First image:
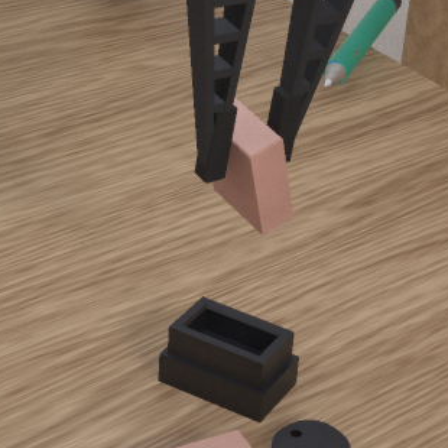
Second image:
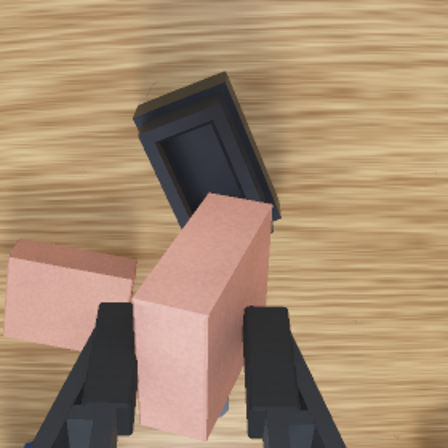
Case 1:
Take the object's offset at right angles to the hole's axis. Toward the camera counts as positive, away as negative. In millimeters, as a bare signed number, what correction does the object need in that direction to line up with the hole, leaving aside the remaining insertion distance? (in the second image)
-3.5
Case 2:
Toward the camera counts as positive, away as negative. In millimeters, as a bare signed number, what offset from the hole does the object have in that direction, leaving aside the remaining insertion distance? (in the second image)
3.5
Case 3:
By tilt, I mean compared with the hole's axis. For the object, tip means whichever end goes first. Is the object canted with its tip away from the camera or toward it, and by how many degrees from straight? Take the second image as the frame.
Tip toward the camera, 7°
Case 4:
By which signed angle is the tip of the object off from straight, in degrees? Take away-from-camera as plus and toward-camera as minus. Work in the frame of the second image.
-7°
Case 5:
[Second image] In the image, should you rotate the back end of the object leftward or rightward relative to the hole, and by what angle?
Rightward, 17°
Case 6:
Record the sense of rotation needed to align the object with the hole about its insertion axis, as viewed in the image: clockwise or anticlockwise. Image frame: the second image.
anticlockwise
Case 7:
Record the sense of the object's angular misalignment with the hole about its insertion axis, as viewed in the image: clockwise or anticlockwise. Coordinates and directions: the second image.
clockwise
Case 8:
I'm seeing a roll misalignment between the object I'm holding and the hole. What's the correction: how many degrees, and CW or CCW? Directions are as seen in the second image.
24° CCW
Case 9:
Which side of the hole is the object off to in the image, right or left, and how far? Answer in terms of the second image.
Right, 7.7 mm
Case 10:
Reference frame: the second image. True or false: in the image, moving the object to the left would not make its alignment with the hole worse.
True
